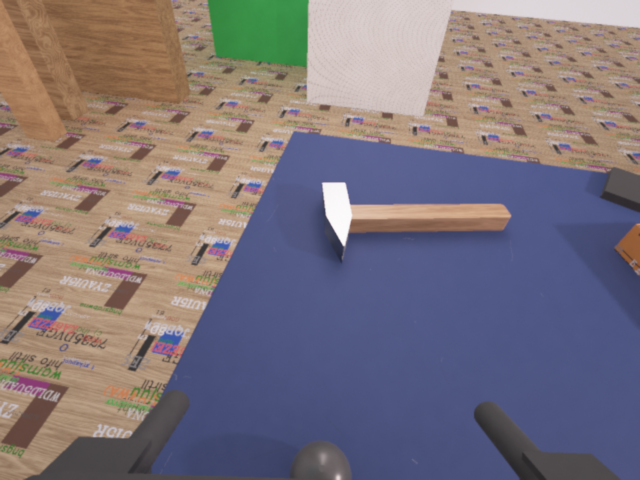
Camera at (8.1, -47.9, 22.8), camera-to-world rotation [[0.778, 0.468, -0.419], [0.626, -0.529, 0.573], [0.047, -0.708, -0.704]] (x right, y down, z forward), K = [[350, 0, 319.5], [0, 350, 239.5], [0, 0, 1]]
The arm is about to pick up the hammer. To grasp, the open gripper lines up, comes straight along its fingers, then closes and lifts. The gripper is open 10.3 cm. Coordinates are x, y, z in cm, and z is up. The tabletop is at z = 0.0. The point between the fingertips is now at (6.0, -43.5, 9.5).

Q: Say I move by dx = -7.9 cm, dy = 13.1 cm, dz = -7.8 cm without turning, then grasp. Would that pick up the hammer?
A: No

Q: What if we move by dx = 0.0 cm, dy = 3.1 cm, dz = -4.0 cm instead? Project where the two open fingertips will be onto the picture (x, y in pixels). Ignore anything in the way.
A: (260, 383) and (467, 391)

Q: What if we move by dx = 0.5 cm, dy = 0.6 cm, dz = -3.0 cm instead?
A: (224, 426) and (465, 434)
